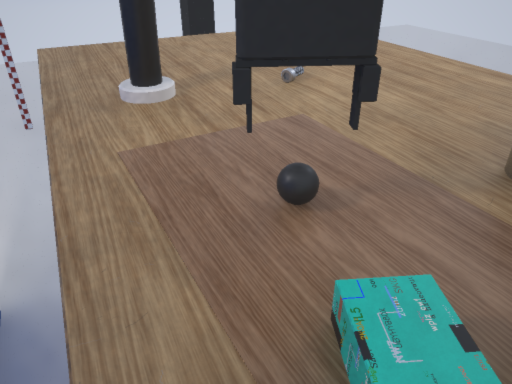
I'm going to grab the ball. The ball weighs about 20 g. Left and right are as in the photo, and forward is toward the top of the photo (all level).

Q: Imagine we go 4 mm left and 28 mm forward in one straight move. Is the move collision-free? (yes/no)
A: yes
